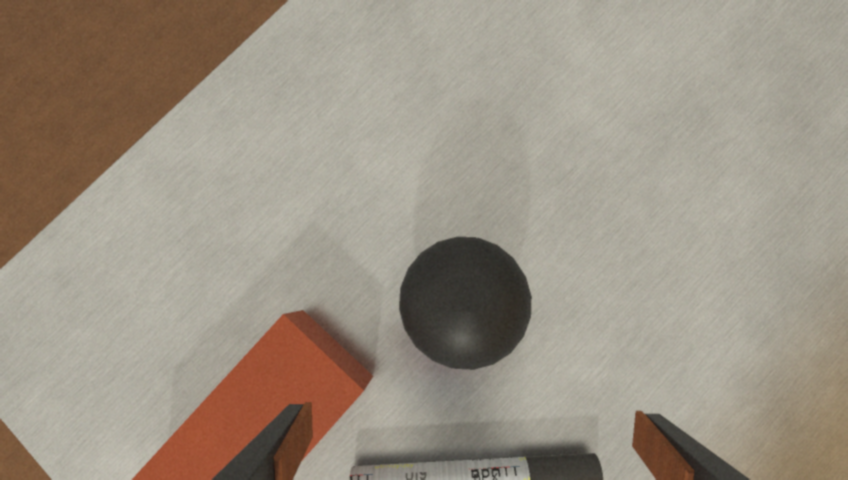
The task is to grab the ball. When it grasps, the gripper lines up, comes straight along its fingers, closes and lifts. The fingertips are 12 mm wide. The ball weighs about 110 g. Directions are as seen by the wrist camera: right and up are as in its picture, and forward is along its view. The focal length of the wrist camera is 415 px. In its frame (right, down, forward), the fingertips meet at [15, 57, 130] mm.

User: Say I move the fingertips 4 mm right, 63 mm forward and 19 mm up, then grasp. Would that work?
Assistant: No.
